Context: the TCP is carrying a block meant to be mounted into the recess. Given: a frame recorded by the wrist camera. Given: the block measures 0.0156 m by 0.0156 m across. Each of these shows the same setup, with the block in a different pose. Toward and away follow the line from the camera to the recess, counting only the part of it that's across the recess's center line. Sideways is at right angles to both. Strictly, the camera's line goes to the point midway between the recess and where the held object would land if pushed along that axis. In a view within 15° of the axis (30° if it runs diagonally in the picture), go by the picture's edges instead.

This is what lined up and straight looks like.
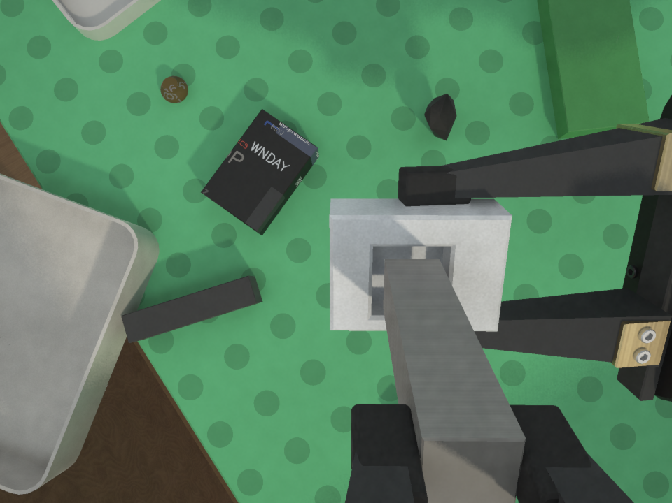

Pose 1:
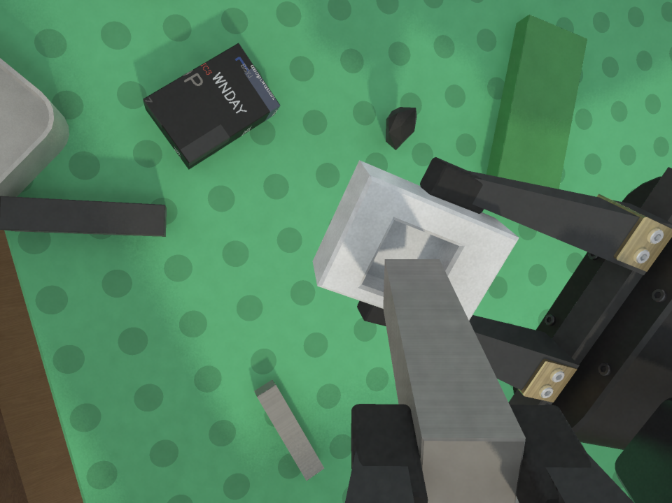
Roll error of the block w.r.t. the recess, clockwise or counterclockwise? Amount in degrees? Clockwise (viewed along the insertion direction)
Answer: 24 degrees counterclockwise
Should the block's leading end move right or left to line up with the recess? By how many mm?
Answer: 3 mm right
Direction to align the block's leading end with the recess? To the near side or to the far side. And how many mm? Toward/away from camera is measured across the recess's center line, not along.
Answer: 2 mm to the near side
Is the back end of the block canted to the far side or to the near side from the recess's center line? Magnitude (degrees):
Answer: 6 degrees to the near side
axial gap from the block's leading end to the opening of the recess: 6 mm

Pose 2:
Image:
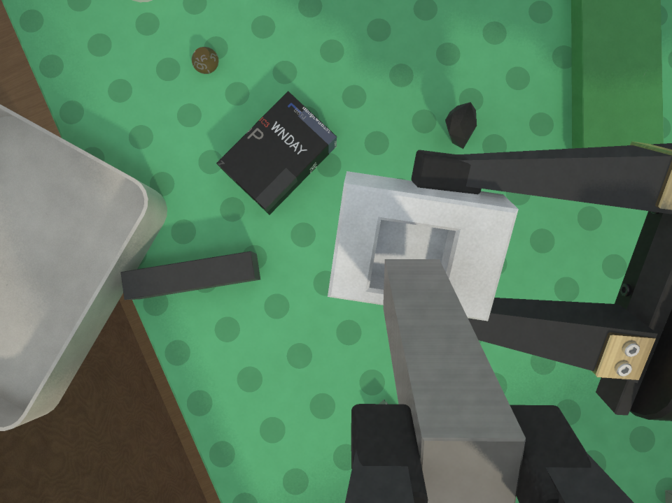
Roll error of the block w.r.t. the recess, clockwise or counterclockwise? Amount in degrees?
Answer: 8 degrees counterclockwise
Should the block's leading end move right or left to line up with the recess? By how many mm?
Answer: 2 mm right
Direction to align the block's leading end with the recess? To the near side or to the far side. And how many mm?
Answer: 4 mm to the near side
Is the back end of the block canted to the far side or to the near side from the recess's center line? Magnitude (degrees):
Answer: 1 degree to the far side
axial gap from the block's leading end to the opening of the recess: 7 mm

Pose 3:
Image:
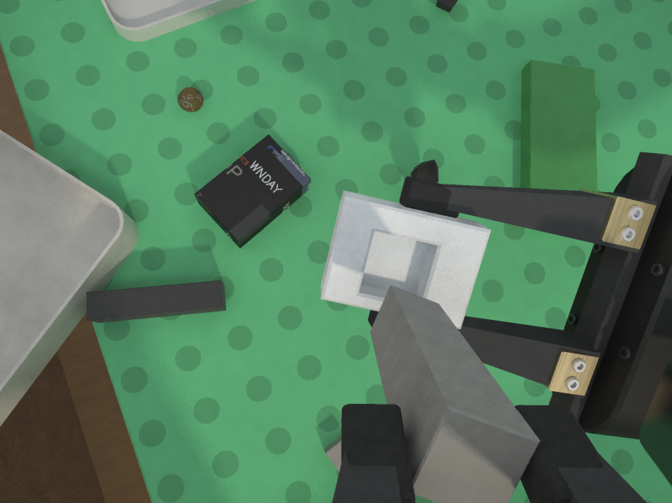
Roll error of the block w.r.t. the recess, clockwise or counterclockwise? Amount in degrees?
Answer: 9 degrees clockwise
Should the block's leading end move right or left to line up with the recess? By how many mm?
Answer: 5 mm right
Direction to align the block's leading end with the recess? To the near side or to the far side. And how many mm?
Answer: 6 mm to the near side
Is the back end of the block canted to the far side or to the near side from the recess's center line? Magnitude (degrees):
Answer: 2 degrees to the near side
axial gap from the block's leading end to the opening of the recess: 25 mm

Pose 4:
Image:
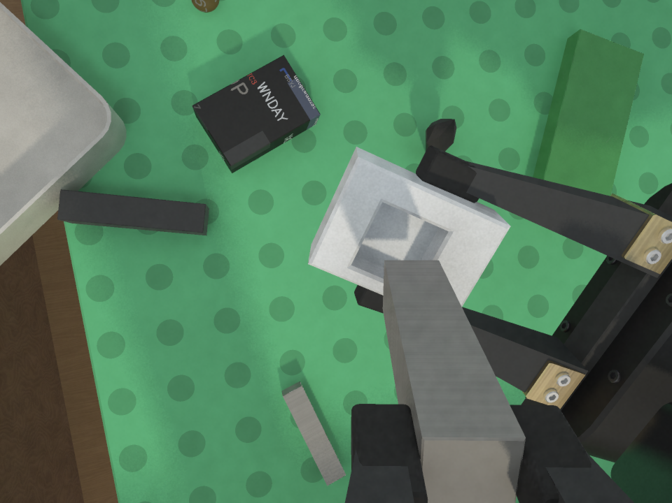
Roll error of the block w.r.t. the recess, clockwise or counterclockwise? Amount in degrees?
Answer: 24 degrees counterclockwise
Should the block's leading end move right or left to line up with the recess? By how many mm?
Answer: 0 mm
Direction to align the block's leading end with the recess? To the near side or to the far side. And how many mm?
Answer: 7 mm to the near side
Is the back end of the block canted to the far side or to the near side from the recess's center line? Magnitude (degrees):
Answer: 0 degrees
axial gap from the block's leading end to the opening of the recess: 10 mm

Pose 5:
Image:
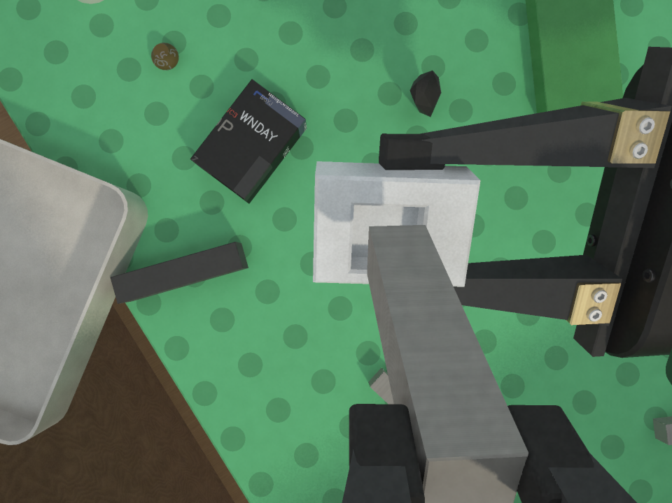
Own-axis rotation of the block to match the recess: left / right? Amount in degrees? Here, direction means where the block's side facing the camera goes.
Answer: 2 degrees right
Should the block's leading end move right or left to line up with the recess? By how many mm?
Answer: 2 mm left
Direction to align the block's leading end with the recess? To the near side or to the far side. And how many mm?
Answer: 5 mm to the far side
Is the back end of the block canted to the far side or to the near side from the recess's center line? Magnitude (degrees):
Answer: 9 degrees to the far side
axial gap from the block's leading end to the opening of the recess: 19 mm

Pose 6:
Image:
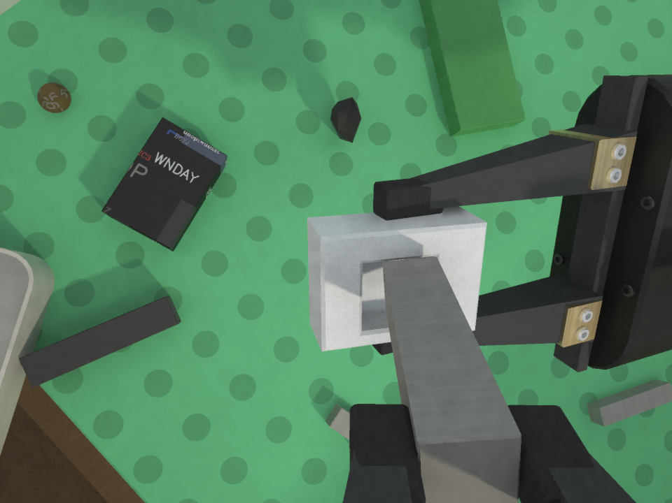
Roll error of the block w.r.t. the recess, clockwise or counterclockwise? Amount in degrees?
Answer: 5 degrees counterclockwise
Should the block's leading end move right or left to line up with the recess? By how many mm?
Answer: 5 mm left
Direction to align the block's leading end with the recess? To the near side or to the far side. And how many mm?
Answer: 2 mm to the far side
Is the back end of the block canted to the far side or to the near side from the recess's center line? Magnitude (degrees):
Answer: 10 degrees to the near side
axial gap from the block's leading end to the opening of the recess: 3 mm
